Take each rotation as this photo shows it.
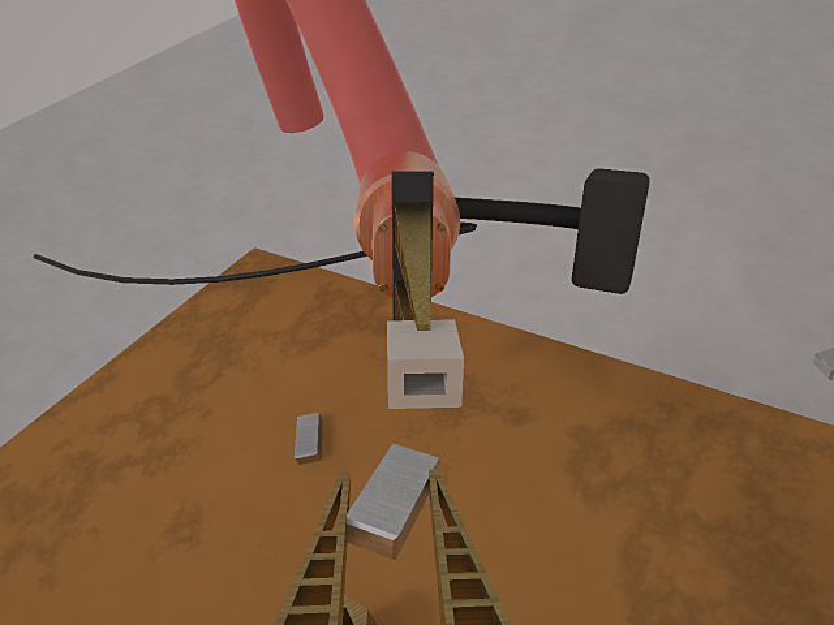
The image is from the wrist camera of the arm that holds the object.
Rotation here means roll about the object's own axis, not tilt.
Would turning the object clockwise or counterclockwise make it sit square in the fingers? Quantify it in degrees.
4.4° counterclockwise
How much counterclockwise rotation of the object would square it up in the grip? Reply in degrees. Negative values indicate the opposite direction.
4.4
